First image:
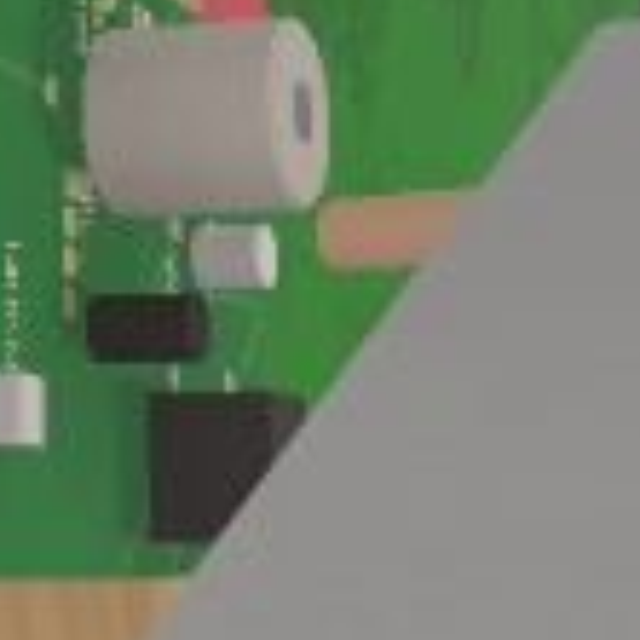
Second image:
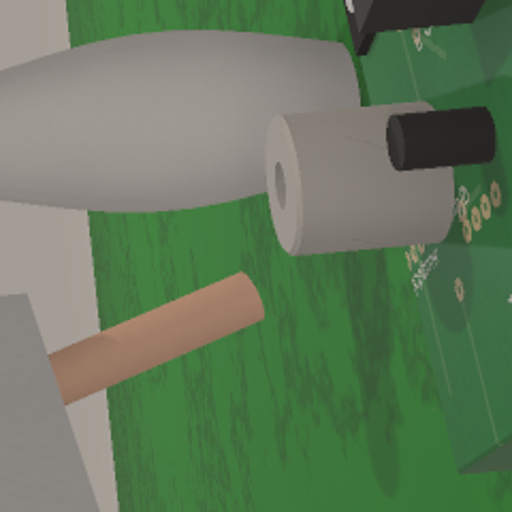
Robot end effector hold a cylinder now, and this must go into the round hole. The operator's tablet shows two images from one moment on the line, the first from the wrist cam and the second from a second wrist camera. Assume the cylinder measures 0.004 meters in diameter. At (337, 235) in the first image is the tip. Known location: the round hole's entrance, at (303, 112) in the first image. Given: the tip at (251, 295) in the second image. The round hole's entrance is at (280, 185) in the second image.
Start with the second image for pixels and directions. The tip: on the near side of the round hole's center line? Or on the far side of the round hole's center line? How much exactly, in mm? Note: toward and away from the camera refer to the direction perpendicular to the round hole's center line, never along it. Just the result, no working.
14.5 mm to the near side
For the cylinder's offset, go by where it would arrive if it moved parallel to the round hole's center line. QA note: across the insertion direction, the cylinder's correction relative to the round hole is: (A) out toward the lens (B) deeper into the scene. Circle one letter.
B
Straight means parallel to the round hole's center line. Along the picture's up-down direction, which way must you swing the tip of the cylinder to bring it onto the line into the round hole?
Downward
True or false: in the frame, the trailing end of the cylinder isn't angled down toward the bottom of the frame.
False
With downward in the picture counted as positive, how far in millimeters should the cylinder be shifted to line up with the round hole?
-8.9 mm
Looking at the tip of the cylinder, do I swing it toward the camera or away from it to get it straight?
Toward
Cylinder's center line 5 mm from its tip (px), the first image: (409, 229)
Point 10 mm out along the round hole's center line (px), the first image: (449, 103)
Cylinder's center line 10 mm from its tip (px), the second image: (135, 345)
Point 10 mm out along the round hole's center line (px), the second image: (168, 196)
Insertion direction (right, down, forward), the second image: [0.99, -0.09, -0.04]
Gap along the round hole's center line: 6.3 mm
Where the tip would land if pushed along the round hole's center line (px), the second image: (331, 288)
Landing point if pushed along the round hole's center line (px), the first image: (234, 240)
